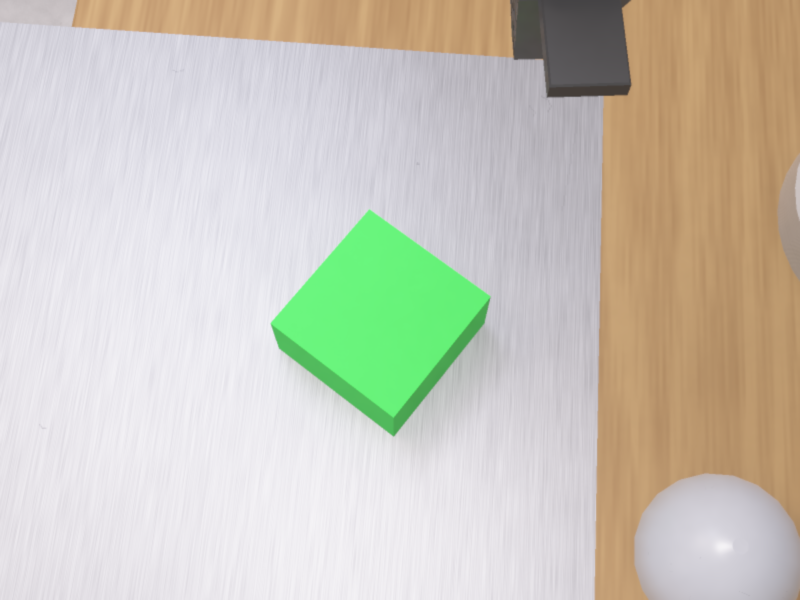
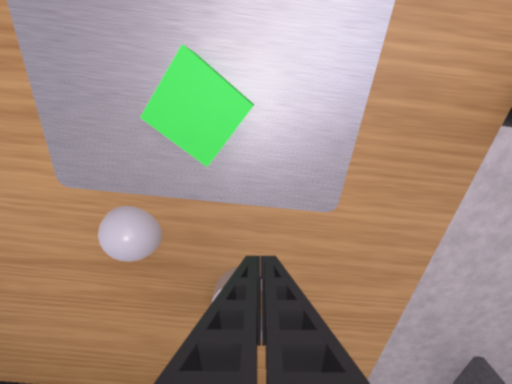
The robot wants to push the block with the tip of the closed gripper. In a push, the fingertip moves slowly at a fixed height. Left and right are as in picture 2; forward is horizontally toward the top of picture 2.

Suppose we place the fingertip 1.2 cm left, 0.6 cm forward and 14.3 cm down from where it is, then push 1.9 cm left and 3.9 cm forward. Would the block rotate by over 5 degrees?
Yes
